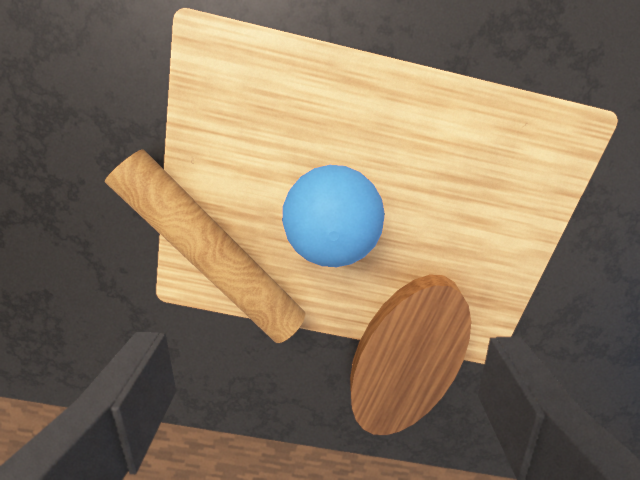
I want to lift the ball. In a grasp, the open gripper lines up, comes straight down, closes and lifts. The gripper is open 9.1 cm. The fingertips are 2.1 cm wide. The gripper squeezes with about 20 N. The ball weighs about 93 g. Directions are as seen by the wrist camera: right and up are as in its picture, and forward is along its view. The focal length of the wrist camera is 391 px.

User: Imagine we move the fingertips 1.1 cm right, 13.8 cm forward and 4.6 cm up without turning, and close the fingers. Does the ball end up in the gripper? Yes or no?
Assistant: Yes
